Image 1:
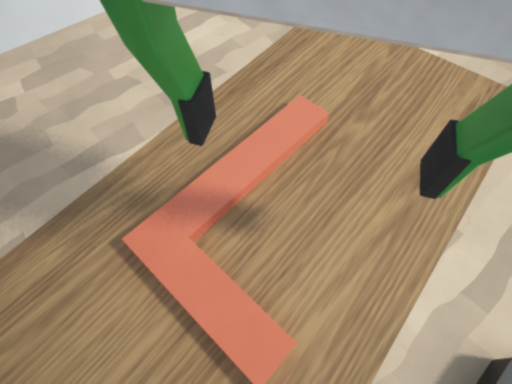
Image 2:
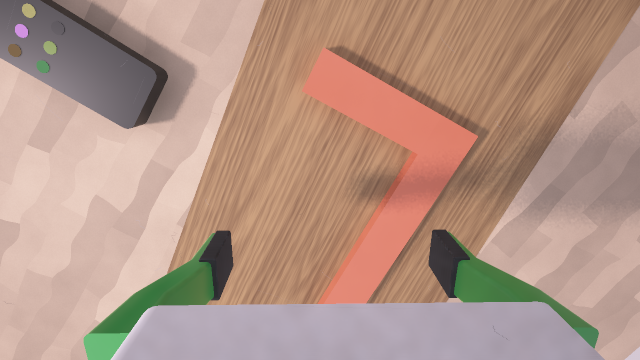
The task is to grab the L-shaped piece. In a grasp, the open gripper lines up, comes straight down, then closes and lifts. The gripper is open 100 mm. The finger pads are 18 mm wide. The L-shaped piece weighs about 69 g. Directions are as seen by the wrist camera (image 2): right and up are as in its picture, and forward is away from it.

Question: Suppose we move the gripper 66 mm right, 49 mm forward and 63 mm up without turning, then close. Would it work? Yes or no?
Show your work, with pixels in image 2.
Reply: Open fingertips: (353, 136) and (505, 136)
Their height above the table: 7 mm
Way in: clear.
The fingers overlap it by 4 mm from their tips.
Width at the pads: 64 mm
Once gripped, the pads press on it about 20° from head-on.
Weight: about 69 g
Center of mass: (383, 190), 45 mm horizontally from the middle of where it's gripped
The pads can hold that.
Answer: Yes

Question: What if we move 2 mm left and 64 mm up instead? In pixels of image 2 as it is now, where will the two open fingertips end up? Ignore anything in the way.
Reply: (229, 120) and (426, 121)

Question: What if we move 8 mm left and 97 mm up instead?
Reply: (215, 55) and (413, 56)

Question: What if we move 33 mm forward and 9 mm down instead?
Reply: (246, 251) and (412, 250)

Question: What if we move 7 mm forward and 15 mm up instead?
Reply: (235, 217) and (425, 217)

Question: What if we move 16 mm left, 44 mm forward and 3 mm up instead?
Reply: (224, 229) and (382, 229)

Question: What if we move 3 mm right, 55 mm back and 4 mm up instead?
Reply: (199, 270) and (491, 268)

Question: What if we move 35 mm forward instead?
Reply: (247, 236) and (411, 236)

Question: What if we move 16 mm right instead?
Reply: (263, 248) and (460, 247)
